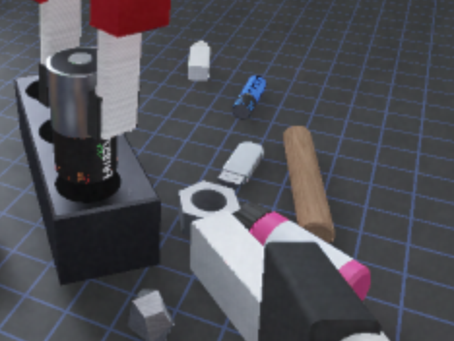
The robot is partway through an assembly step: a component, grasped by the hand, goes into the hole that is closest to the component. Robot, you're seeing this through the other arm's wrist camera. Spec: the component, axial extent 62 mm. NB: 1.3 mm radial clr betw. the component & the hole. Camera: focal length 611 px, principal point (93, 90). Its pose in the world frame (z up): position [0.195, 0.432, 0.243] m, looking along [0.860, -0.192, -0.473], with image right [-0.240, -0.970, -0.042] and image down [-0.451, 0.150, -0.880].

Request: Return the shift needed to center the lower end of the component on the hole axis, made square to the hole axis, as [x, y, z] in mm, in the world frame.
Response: [0.4, -0.3, 0.0]

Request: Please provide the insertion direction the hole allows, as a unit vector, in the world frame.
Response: [0.00, 0.00, -1.00]

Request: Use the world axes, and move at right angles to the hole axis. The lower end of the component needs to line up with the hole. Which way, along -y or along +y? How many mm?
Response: 0 mm

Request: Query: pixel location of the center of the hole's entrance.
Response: (87, 181)

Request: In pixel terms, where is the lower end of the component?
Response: (86, 165)

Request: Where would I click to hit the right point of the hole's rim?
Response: (121, 179)

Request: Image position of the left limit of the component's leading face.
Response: (55, 167)

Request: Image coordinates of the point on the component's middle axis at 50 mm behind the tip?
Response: (81, 80)

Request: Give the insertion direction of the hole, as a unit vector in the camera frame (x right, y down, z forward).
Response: [0.04, 0.88, 0.47]

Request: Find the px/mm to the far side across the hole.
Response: 1.1

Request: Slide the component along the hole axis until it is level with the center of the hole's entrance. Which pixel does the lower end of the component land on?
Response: (87, 182)

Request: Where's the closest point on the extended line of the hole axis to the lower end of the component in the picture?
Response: (86, 164)
